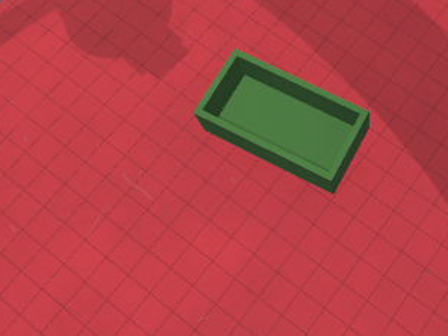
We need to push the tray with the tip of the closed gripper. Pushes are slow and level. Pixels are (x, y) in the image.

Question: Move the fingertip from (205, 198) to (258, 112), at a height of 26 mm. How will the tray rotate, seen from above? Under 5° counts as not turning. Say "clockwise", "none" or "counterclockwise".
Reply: clockwise
